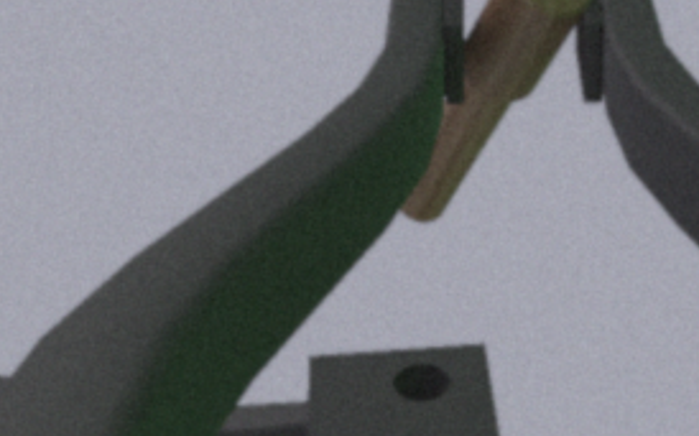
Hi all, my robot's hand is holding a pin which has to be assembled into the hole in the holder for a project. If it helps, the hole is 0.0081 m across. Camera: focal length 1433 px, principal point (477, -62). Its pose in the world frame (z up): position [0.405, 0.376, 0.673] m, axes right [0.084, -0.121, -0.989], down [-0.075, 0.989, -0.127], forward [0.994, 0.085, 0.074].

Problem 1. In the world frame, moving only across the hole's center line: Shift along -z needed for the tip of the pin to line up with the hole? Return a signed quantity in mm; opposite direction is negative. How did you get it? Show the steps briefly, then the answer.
Move right ≈ -0.5 mm, along [0.13, -0.15, -0.98]
Move farther from the camera ≈ -4.6 mm, along [0.94, -0.28, 0.17]
z: -0.5 × -0.98 + -4.6 × 0.17 = -0.3 mm
Answer: 0.3
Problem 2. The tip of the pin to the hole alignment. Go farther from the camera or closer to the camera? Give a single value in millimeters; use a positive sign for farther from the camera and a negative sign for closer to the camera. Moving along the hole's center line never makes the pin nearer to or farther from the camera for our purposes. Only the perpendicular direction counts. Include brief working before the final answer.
Tip at (419, 198), hole at (421, 382)
Gap along the axis ≈ 27.4 mm
Pushed straight in, it lands at (424, 361)
Its miss has a component of 21.0 px farther from the camera
Scale that way ≈ 4.54 px/mm
Offset = 21.0 / 4.54 = 4.6 mm
Answer: -4.6
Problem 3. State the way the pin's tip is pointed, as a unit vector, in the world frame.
[0.60, 0.74, 0.30]
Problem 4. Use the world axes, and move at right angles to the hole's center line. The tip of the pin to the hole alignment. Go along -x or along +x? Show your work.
Move right ≈ -0.5 mm, along [0.13, -0.15, -0.98]
Move farther from the camera ≈ -4.6 mm, along [0.94, -0.28, 0.17]
x: -0.5 × 0.13 + -4.6 × 0.94 = -4.4 mm
Answer: -x
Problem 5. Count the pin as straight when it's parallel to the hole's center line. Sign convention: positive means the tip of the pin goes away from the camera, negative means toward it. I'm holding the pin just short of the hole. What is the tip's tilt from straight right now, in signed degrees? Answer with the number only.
26
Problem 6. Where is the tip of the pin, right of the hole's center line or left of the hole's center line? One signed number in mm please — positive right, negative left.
0.5
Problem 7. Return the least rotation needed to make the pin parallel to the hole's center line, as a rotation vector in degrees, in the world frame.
[-22, 9, 21]
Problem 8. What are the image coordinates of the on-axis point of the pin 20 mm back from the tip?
(468, 117)
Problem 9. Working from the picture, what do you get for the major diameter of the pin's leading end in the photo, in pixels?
55
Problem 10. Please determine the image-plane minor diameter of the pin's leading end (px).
44
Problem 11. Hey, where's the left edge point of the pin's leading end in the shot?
(393, 194)
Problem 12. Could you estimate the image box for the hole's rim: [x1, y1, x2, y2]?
[393, 363, 450, 401]
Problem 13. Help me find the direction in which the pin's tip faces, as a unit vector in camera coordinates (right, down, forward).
[-0.34, 0.65, 0.68]
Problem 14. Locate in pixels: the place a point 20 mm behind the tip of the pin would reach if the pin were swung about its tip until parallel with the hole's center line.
(415, 69)
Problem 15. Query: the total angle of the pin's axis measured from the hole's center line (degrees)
32
